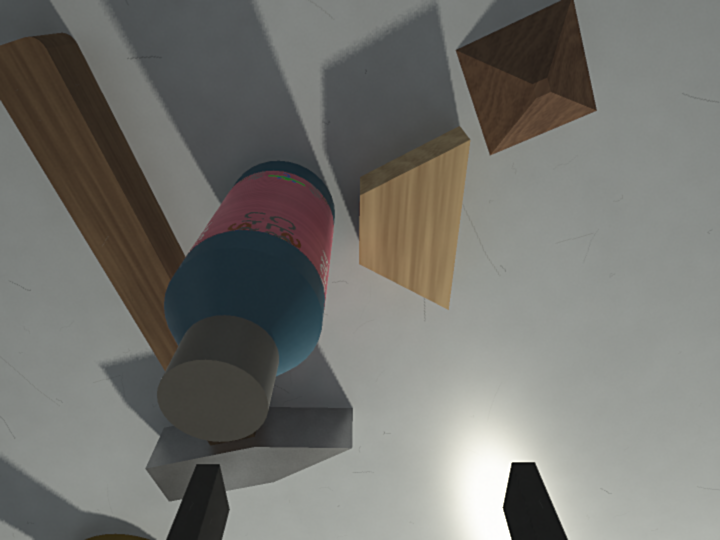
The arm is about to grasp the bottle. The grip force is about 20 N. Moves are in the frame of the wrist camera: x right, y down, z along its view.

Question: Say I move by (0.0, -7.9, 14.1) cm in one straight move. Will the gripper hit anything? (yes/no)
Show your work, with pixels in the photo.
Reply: Path of the gripper's tip: (365, 487) to (362, 215)
Height above the table: 14.3 cm to -1.8 cm
After 1.8 cm, a finger hits the bottle at (237, 406).
Answer: yes

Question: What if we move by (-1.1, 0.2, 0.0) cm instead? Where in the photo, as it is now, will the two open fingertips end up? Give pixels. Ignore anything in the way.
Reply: (179, 497) and (460, 495)

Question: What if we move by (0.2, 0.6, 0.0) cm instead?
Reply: (234, 512) and (516, 510)

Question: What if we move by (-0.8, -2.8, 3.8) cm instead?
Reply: (234, 343) and (444, 341)

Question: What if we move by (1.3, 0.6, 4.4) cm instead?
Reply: (304, 446) and (507, 445)

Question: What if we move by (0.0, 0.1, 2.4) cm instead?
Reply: (248, 454) and (480, 453)

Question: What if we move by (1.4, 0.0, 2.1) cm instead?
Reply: (298, 454) and (536, 452)
